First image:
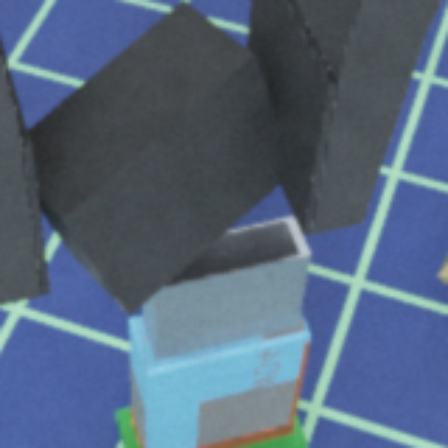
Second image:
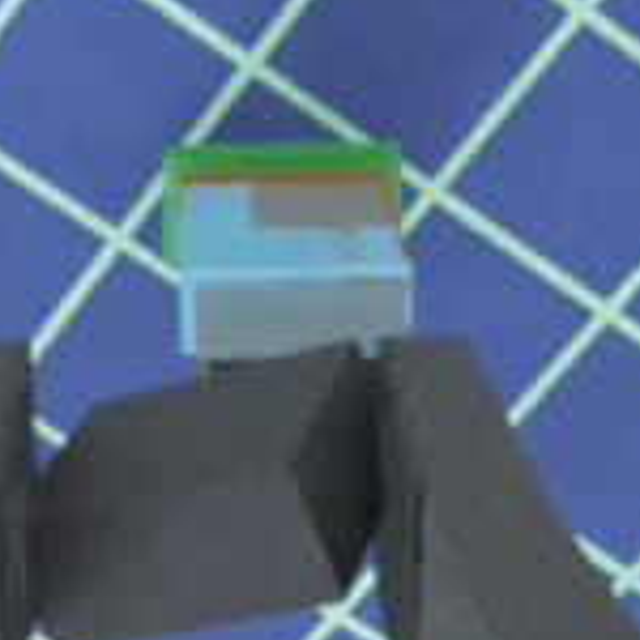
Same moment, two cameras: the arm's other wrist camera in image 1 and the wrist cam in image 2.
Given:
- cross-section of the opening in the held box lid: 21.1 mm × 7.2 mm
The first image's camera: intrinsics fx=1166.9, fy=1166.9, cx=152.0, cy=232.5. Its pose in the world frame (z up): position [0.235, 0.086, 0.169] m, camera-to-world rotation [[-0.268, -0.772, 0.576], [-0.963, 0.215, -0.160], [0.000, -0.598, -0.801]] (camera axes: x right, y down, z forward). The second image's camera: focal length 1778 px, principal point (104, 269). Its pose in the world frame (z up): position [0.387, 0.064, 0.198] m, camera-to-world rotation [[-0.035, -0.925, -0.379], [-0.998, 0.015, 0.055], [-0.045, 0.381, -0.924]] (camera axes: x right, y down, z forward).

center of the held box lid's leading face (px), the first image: (182, 215)
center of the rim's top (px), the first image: (226, 252)
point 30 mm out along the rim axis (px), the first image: (240, 83)
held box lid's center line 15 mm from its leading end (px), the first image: (146, 145)
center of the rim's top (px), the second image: (305, 387)
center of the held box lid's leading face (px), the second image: (246, 428)
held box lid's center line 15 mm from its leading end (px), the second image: (194, 516)
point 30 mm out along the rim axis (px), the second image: (328, 561)
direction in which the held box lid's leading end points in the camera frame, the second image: [0.34, -0.39, 0.85]
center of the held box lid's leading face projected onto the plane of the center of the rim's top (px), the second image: (243, 383)
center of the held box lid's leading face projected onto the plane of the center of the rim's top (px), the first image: (181, 259)
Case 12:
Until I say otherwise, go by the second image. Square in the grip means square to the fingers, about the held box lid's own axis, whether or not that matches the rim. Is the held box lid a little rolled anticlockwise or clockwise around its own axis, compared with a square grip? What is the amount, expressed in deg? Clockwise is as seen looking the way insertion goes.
anticlockwise, 22°
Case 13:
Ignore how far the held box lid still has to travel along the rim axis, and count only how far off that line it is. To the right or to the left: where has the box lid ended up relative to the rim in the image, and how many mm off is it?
To the left, 5.6 mm
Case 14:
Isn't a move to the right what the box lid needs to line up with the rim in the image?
Yes
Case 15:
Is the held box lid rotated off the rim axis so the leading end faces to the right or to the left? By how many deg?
right, 18°
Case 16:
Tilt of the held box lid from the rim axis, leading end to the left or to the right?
right
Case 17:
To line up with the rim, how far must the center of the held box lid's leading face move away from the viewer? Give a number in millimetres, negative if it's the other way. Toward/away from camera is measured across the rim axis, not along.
+1.0
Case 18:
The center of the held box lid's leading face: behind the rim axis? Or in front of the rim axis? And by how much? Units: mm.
in front, 1.0 mm
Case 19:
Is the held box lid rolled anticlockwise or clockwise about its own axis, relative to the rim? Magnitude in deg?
anticlockwise, 22°
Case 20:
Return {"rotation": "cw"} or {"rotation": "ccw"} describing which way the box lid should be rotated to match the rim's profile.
{"rotation": "cw"}
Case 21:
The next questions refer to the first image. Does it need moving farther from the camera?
Yes.
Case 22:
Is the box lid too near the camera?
Yes
